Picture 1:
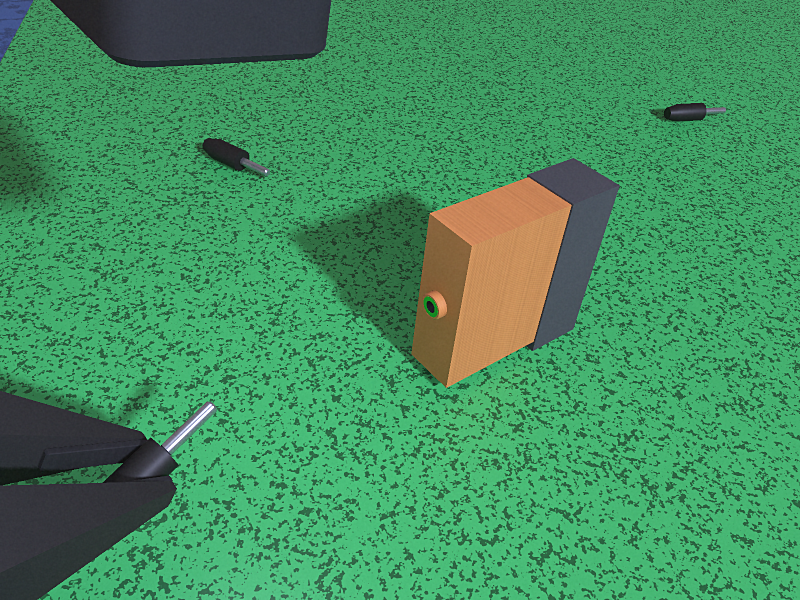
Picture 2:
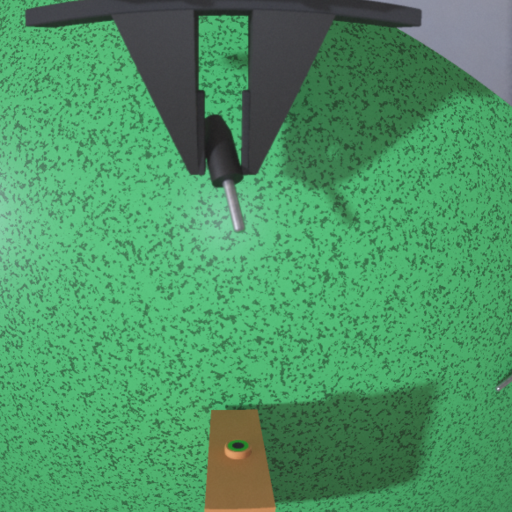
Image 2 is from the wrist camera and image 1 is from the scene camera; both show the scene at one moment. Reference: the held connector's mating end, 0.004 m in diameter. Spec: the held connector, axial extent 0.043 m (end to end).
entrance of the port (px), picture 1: [430, 306]
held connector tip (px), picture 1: [213, 404]
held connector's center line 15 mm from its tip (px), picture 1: [173, 443]
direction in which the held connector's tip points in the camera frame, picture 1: [0.64, -0.65, 0.41]
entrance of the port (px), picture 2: [238, 445]
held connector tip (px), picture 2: [240, 231]
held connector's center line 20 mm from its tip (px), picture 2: [226, 175]
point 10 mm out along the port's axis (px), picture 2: [238, 424]
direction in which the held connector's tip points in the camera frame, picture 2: [0.21, 0.89, -0.40]
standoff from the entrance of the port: 80.1 mm
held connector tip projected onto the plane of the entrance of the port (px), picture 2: [238, 445]
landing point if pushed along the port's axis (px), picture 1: [430, 306]
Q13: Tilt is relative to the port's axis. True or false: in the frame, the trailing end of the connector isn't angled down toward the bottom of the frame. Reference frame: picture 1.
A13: False
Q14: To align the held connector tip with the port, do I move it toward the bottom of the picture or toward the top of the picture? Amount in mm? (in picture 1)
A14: 0.0 mm
